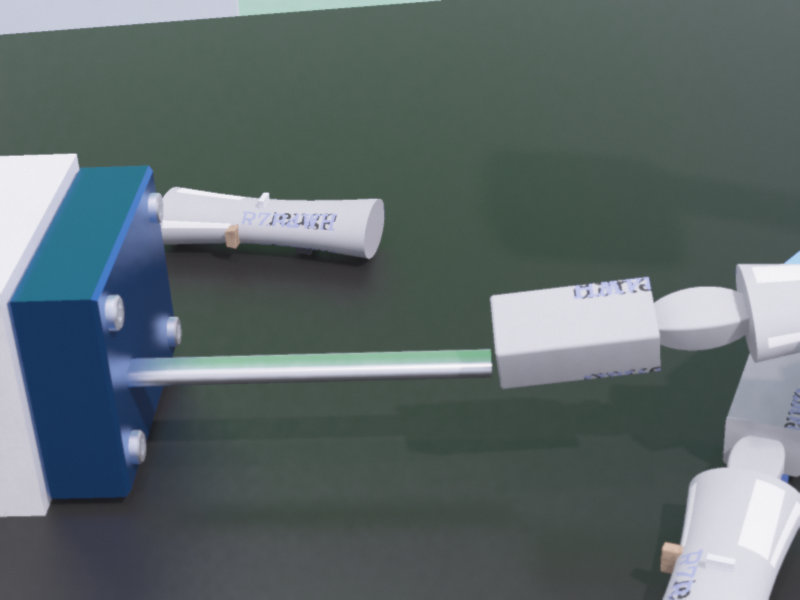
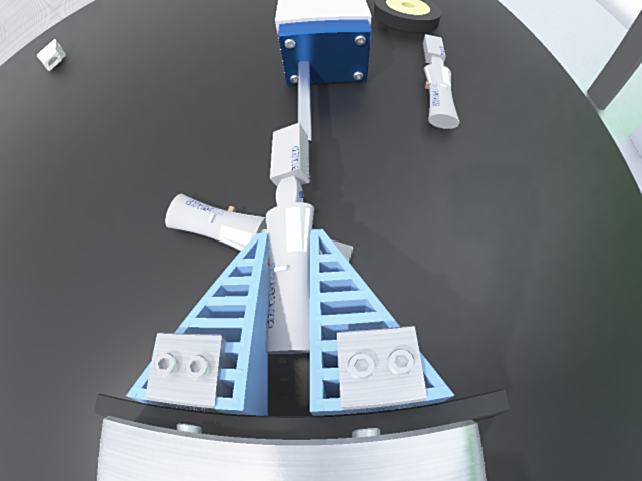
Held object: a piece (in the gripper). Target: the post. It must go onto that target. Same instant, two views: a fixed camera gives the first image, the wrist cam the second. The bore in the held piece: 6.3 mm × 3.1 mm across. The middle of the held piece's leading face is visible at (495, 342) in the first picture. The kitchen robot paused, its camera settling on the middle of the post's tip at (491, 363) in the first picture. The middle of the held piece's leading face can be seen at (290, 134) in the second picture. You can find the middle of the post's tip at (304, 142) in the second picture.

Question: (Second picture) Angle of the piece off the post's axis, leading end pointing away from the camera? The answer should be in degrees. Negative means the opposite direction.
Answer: 6
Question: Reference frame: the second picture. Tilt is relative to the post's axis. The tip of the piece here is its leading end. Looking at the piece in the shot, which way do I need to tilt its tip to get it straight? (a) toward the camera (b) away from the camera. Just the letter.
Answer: a
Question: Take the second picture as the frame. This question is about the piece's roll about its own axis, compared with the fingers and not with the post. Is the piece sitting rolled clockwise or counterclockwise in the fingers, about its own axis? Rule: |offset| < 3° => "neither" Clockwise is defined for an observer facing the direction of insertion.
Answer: counterclockwise
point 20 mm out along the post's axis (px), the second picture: (305, 183)
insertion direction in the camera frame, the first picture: [-1.00, 0.03, 0.05]
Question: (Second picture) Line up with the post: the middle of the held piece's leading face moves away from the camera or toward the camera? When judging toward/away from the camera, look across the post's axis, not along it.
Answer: away
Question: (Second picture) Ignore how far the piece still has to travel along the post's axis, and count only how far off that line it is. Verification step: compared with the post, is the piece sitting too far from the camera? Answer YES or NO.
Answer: NO
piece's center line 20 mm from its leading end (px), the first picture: (629, 326)
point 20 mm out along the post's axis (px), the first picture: (621, 360)
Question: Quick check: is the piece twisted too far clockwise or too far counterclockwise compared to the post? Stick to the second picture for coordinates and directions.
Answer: counterclockwise
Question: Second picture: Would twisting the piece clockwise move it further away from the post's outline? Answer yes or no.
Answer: No
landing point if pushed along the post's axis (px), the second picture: (290, 133)
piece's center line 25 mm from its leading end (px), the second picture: (289, 183)
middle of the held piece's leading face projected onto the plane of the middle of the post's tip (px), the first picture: (491, 342)
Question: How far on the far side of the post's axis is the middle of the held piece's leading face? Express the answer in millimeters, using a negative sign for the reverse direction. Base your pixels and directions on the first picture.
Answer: -8
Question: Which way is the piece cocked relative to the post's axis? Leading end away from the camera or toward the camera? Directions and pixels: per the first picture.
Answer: away
